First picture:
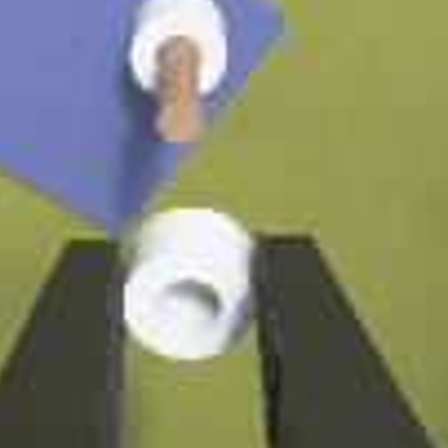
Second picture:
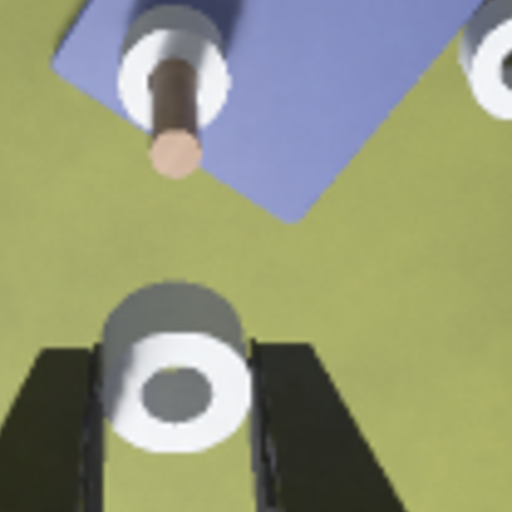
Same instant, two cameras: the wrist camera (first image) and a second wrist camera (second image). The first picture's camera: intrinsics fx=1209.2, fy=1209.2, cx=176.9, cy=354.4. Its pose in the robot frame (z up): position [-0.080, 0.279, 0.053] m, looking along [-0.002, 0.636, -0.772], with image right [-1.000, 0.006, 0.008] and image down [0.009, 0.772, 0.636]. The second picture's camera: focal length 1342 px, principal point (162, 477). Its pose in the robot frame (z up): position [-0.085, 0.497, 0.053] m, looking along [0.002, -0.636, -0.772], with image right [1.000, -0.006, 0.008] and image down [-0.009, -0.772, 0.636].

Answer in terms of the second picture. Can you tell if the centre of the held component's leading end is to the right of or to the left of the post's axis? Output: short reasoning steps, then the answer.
Leading end at (172, 341), post at (176, 154)
Gap along the axis ≈ 51.1 mm
Pushed straight on, it lands at (168, 172)
Its miss has a component of 8.4 px left
Scale that way ≈ 5.88 px/mm
Offset = 8.4 / 5.88 = 1.4 mm
=> left
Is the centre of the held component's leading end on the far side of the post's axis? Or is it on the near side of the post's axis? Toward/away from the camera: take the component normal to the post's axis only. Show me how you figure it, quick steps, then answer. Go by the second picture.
The second picture: leading end at (172, 341), post at (176, 154)
The first picture: leading end at (191, 261), post at (180, 123)
Let g be the gap along the axis, d the offset away from the second picture's camera, and s the offset to the right in the second picture
s ≈ -1.4 mm
In the second picture it looks 25.5 mm out along the axis: 0.44 g + 0.9 d + 0.01 s = 25.5
In the first picture it looks 21.6 mm out along the axis: 0.48 g - 0.88 d + 0.01 s = 21.6
Solving: g = 51.2 mm, d = 3.3 mm
=> far side
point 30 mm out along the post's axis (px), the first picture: (181, 207)
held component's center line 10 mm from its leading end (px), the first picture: (189, 297)
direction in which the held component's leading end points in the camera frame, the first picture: [0.03, -0.62, 0.79]
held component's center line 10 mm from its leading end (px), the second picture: (175, 384)
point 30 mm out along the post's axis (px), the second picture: (179, 244)
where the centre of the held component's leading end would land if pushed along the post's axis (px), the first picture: (186, 108)
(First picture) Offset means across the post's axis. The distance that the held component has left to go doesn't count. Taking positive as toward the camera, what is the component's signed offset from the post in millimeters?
+3.3 mm
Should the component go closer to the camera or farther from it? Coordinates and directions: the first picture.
Farther
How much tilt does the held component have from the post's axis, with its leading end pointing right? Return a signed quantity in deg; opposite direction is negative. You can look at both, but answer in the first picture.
2
